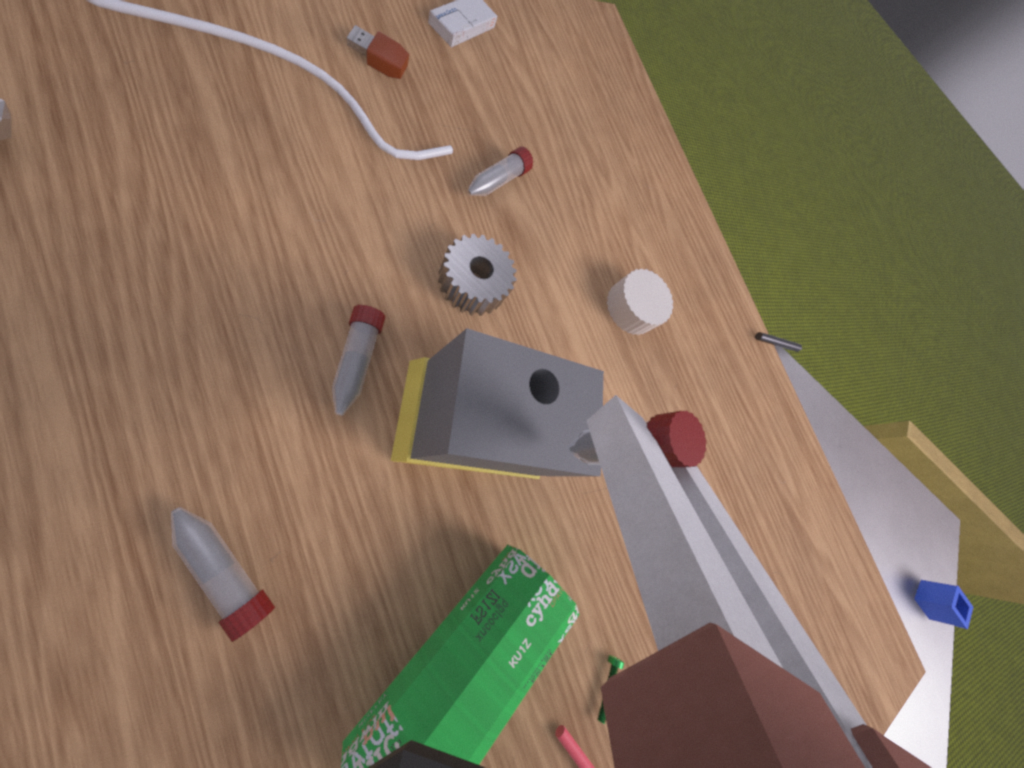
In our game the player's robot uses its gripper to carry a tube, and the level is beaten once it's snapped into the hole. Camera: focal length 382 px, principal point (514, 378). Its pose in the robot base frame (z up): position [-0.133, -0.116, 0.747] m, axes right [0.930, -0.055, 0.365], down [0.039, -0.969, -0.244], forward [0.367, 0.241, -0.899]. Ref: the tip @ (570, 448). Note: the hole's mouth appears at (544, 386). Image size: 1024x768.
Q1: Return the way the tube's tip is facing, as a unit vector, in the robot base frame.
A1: [-0.14, 0.03, -0.99]

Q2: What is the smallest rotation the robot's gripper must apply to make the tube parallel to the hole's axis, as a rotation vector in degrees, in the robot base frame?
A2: [0, 0, 0]

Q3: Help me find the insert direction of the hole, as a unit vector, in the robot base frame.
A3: [-0.14, 0.02, -0.99]

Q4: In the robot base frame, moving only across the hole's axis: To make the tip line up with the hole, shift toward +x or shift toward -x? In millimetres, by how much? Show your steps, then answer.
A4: Move toward the bottom of the picture ≈ -25.1 mm, along [0.19, -0.98, -0.05]
Move further from the camera ≈ 1.7 mm, along [0.97, 0.20, -0.14]
x: -25.1 × 0.19 + 1.7 × 0.97 = -3.1 mm
So: -x, 3.1 mm

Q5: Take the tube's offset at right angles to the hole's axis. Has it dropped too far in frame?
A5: Yes

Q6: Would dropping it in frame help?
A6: No

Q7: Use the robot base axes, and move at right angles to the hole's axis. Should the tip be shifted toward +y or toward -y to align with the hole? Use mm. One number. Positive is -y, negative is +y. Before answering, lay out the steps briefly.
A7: Move toward the bottom of the picture ≈ -25.1 mm, along [0.19, -0.98, -0.05]
Move further from the camera ≈ 1.7 mm, along [0.97, 0.20, -0.14]
y: -25.1 × -0.98 + 1.7 × 0.2 = 24.9 mm
So: -24.9
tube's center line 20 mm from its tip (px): (609, 445)
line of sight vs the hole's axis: 36°
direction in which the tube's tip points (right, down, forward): [-0.49, 0.21, 0.84]
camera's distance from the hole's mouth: 15.2 cm
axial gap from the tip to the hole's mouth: 9.5 mm
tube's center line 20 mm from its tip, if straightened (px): (609, 445)
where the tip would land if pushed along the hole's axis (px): (555, 450)
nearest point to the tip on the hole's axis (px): (558, 381)
